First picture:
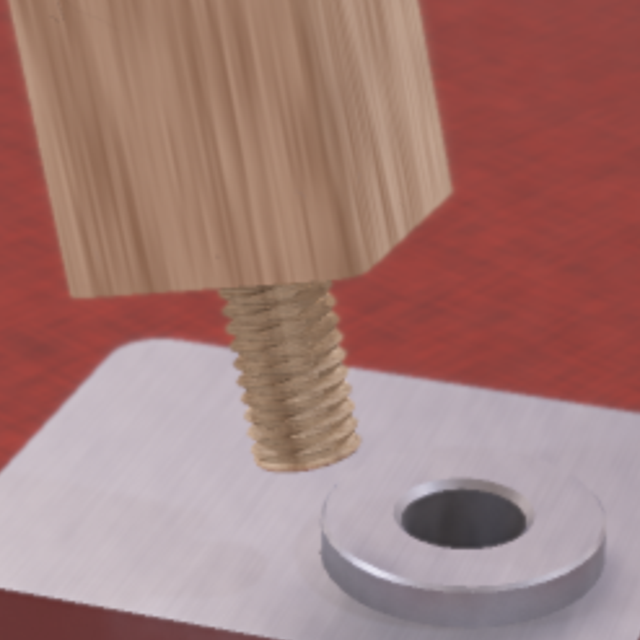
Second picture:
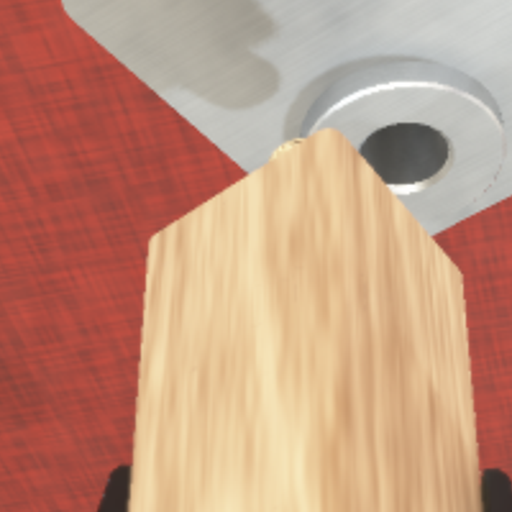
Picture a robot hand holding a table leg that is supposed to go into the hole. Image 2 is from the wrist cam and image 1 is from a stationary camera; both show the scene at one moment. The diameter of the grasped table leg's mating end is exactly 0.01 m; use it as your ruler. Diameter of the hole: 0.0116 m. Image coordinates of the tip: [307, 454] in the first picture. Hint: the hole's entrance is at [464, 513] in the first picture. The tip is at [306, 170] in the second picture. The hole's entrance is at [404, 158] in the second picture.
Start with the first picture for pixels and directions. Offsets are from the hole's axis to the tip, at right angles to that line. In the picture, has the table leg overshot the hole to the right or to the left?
It has overshot to the left.
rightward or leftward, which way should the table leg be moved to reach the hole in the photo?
rightward
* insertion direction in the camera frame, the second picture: [-0.08, -0.76, 0.64]
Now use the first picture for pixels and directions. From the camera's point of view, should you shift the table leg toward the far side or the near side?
The far side
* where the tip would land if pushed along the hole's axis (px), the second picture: [303, 127]
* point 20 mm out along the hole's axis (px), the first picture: [470, 313]
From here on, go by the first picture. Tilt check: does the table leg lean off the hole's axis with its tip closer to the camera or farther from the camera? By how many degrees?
10° closer
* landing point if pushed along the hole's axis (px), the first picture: [308, 525]
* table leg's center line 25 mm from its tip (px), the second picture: [307, 291]
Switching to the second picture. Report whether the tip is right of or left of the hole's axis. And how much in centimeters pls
1.24 cm left
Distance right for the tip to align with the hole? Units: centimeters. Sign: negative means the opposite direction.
1.24
